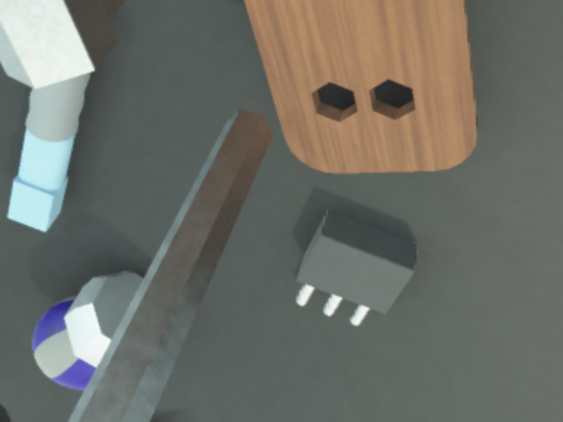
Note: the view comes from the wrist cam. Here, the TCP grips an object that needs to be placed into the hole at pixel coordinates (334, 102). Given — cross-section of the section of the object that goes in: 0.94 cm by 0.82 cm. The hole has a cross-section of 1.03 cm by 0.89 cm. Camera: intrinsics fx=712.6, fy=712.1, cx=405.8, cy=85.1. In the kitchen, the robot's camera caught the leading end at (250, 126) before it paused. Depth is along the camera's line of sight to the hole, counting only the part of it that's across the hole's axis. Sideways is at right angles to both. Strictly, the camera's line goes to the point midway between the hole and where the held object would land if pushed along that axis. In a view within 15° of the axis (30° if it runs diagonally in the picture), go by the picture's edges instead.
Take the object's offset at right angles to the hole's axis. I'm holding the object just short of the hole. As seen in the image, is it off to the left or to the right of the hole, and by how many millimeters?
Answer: To the left, 13.5 mm
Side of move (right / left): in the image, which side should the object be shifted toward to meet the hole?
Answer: Right
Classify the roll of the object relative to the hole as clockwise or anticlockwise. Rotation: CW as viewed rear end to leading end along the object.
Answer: anticlockwise
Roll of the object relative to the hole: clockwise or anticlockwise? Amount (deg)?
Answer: 9 degrees anticlockwise
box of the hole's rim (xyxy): [311, 83, 357, 121]
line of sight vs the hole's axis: 38 degrees
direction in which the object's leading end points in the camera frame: [0.12, -0.57, 0.82]
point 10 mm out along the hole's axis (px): (324, 132)
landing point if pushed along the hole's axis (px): (264, 97)
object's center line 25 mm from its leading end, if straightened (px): (206, 218)
